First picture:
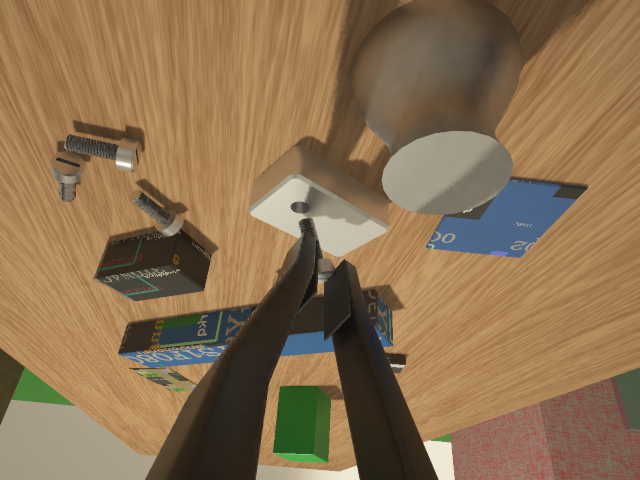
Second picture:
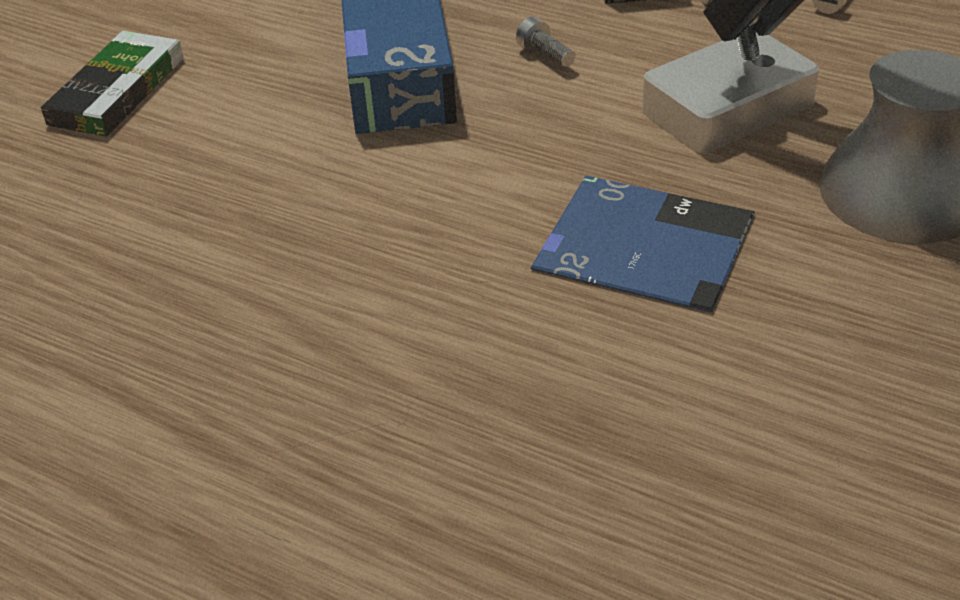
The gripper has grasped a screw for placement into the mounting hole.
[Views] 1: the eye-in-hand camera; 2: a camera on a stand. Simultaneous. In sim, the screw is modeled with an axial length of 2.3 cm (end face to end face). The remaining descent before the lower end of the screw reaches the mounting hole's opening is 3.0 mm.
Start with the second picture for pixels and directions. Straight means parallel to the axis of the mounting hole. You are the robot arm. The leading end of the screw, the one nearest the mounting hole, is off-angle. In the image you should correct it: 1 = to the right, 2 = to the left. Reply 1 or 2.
2
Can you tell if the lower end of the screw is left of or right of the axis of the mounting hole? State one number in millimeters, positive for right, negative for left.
-4.2
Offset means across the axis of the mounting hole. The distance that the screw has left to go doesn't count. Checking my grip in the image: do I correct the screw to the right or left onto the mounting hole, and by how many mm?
Right, 4.2 mm
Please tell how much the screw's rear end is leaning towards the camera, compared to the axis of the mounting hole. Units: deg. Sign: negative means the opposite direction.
16.9
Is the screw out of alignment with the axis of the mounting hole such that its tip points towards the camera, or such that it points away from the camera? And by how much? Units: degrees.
16.9° away
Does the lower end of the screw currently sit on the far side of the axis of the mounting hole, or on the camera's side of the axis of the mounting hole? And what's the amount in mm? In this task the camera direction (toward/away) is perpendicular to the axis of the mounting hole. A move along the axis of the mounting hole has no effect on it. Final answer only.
1.7 mm to the camera's side
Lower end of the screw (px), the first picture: (305, 221)
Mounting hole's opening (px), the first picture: (300, 207)
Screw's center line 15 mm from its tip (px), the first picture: (315, 258)
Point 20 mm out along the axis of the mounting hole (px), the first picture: (295, 254)
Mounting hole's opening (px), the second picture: (763, 60)
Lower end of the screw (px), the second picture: (750, 54)
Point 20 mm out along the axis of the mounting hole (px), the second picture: (770, 4)
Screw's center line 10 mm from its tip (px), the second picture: (745, 32)
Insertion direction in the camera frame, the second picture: [0.05, 0.74, 0.67]
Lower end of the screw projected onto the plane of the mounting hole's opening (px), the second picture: (749, 62)
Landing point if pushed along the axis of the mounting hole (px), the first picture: (306, 214)
